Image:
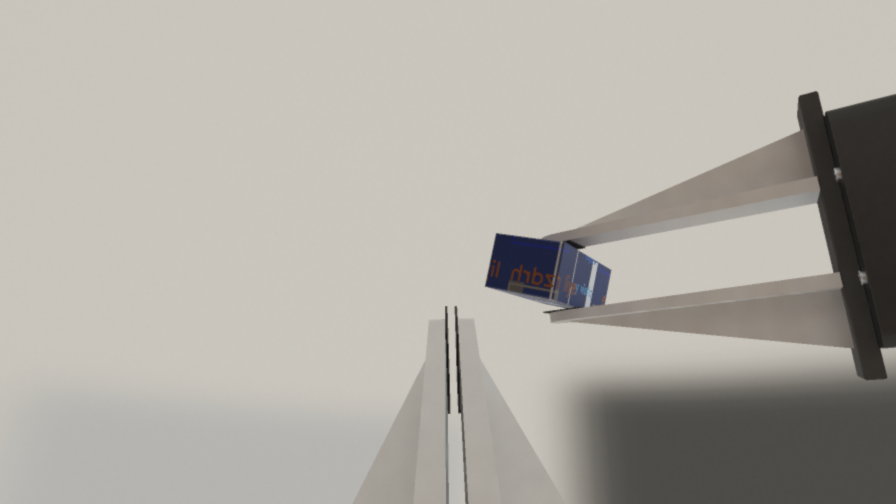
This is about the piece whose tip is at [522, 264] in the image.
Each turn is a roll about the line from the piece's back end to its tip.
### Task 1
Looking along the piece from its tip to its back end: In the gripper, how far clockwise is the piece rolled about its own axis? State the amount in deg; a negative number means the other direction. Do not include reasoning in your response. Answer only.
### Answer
19
